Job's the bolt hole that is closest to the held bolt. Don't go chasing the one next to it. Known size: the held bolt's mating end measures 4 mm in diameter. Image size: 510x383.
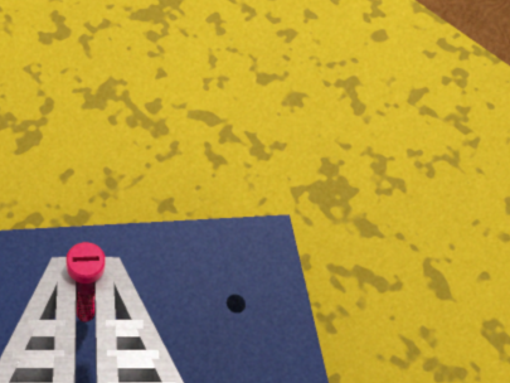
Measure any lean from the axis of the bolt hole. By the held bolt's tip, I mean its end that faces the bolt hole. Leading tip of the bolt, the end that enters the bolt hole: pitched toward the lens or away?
Toward the lens
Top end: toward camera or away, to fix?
toward
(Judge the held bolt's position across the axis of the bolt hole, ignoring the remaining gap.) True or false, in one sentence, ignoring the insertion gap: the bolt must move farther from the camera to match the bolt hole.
True, it must move farther from the camera.
